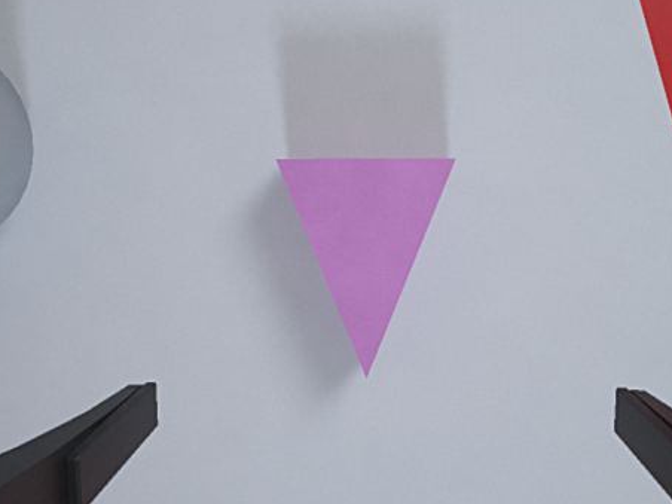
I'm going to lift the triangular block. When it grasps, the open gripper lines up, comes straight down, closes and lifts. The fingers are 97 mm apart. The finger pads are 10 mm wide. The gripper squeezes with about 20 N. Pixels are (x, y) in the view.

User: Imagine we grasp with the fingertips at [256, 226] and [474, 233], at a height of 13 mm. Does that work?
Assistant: Yes
